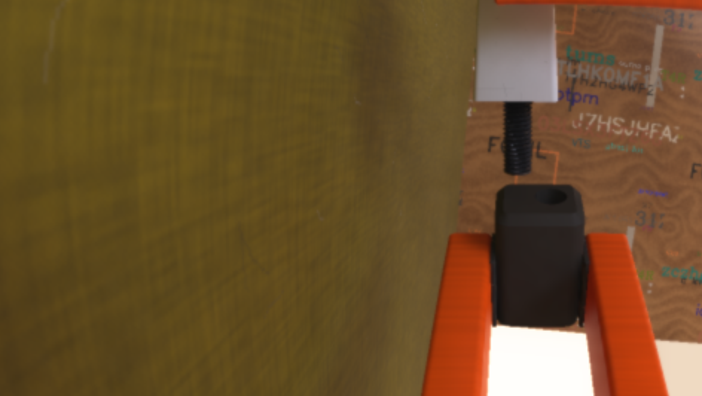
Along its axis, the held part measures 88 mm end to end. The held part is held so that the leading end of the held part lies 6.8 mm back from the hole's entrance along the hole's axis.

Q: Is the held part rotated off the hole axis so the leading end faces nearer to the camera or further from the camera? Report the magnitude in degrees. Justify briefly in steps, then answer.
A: If it were straight, the held part would be seen about 63° from end-on
It's seen about 72° from end-on
Its rear end leans 72 - 63 = 9° further from the camera, so its leading end points nearer to the camera
So: 9° nearer
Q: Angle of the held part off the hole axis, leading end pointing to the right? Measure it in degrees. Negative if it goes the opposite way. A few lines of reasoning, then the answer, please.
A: Leading end at (517, 171)
30 mm back along its center line: (517, 62)
If it were straight, that would be at (517, 66)
The difference has a component of 0.7 px to the left
At about 3.94 px/mm, that's 0.7 / 3.94 = 0.2 mm
Its rear end leans asin(0.2 / 30) = 0° that way
So: 0
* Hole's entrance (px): (551, 196)
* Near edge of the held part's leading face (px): (517, 176)
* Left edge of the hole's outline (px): (534, 196)
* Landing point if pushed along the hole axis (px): (517, 193)
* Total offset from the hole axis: 9.4 mm
